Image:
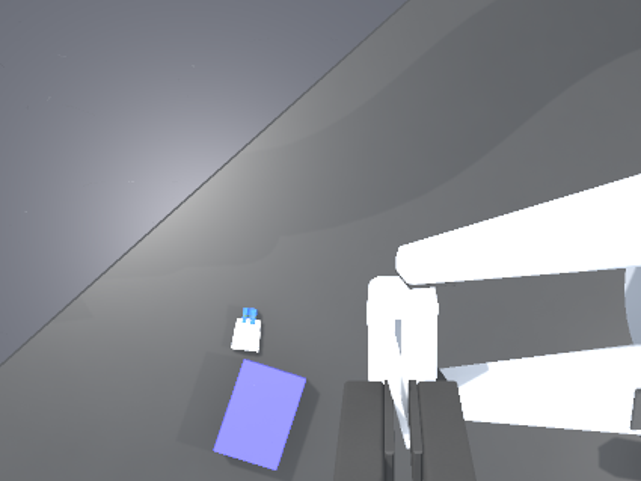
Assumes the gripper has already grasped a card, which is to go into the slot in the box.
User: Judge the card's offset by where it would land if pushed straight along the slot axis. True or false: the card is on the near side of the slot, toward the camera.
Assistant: True
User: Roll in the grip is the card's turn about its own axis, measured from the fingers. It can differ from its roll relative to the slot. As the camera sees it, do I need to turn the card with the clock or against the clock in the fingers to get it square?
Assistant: with
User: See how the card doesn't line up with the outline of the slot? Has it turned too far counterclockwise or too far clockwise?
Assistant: counterclockwise
